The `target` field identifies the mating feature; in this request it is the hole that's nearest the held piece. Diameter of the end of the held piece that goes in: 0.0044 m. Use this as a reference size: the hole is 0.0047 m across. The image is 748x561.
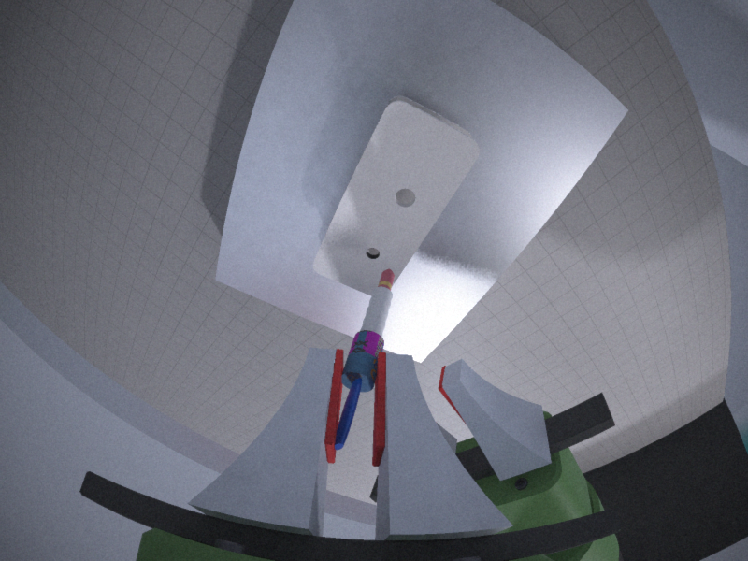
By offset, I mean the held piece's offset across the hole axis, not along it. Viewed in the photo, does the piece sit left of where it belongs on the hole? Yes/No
No
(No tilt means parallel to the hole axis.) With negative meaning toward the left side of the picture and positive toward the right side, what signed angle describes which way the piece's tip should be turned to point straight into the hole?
-6°
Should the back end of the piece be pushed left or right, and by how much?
Right, 6°
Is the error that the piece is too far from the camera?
Yes
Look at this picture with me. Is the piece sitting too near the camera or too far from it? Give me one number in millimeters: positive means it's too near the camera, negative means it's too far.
-0.9 mm
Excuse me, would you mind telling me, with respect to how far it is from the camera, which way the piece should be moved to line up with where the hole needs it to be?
Nearer the camera
